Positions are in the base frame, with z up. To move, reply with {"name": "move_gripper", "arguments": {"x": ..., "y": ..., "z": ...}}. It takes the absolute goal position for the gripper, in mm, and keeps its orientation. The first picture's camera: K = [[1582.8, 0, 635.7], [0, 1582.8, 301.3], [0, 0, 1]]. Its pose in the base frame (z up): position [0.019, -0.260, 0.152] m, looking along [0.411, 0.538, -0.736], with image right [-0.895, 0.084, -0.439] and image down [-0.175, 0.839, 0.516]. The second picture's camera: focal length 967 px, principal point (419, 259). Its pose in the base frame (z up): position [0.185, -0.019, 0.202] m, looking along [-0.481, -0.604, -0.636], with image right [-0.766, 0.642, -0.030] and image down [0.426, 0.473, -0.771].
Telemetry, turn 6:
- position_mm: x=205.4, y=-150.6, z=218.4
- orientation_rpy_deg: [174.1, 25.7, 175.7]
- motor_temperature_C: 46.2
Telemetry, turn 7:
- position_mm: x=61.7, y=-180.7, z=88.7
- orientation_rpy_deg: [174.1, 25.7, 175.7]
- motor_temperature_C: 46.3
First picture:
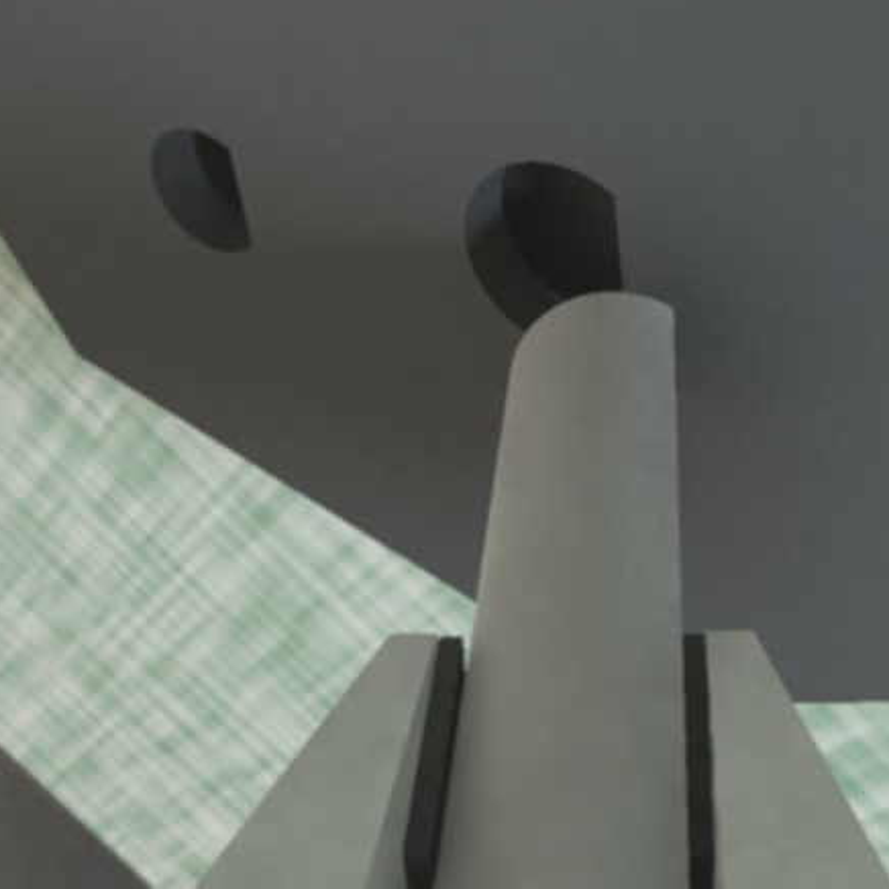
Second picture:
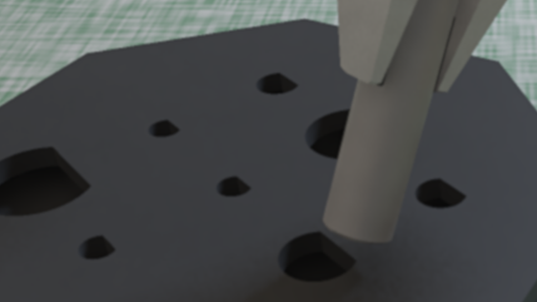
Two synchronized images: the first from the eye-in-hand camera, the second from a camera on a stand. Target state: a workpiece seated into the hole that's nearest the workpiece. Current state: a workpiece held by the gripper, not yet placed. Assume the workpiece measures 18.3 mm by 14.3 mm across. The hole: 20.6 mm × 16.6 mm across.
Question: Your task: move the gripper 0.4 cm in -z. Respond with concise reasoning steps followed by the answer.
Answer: Now at x=61.7, y=-180.7, z=88.7
Move by x=0.0, y=0.0, z=-4.0
x: 61.7 + 0.0 = 61.7
y: -180.7 + 0.0 = -180.7
z: 88.7 - 4.0 = 84.7
Answer: {"name": "move_gripper", "arguments": {"x": 61.7, "y": -180.7, "z": 84.7}}
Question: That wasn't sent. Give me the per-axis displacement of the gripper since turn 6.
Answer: x=-143.7, y=-30.1, z=-129.7
